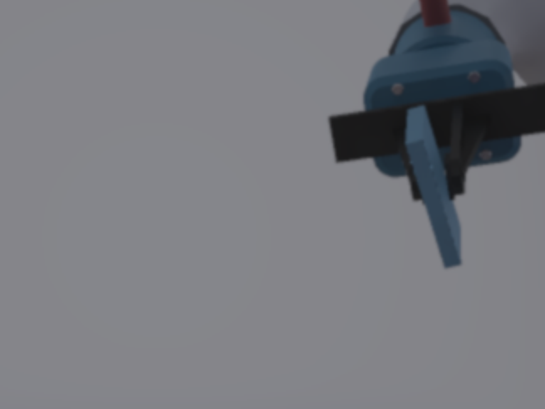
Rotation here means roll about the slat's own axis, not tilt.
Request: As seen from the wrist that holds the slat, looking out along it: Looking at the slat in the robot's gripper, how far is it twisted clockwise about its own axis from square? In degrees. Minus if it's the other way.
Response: 7.0

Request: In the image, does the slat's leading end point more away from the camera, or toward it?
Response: Toward
